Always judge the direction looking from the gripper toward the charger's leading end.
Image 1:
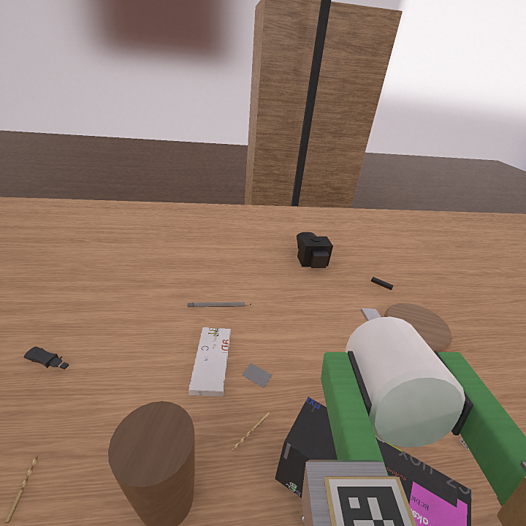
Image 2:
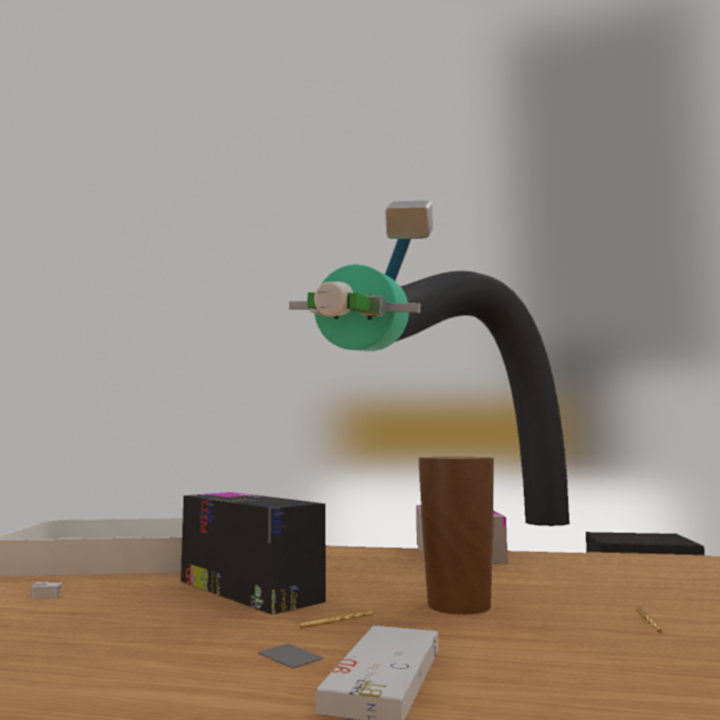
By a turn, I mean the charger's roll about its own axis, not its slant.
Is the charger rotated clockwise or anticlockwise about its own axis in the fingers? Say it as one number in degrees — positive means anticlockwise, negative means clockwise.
-5

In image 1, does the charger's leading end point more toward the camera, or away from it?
Away

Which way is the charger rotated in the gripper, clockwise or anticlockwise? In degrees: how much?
5 degrees clockwise
